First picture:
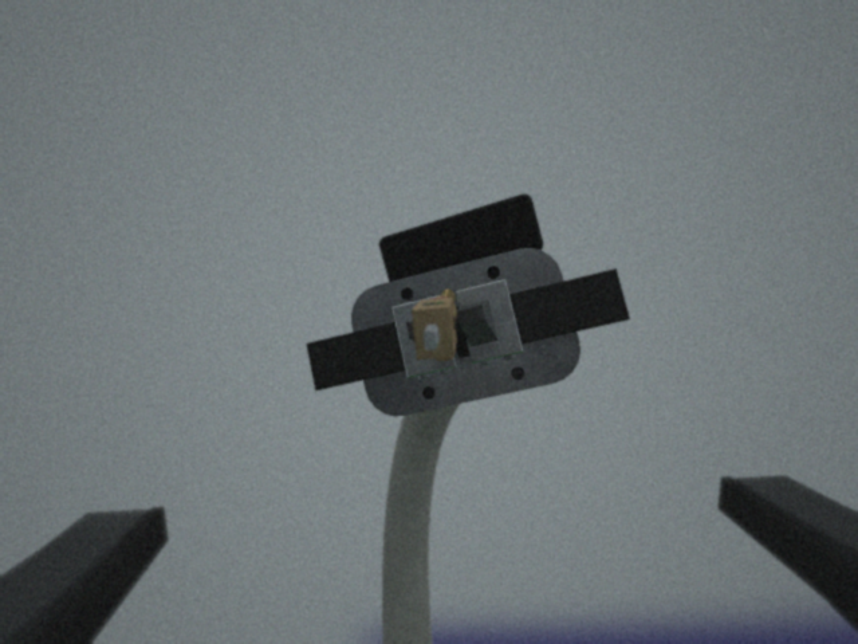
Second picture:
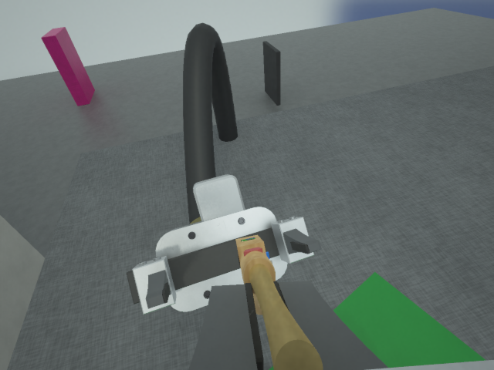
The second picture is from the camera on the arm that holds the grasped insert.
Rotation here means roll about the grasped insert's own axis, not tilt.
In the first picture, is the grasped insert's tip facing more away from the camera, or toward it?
Toward
